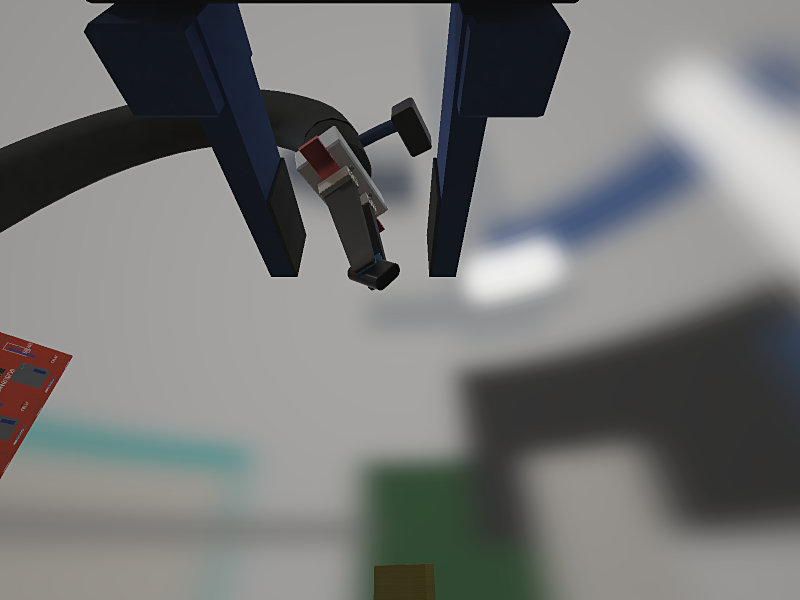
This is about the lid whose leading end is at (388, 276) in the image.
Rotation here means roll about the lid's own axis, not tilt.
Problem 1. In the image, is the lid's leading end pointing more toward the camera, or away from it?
toward
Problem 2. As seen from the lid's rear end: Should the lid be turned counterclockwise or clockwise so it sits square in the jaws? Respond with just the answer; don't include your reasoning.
clockwise
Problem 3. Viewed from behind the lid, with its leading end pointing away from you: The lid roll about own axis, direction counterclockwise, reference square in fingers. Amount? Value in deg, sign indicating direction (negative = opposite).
17
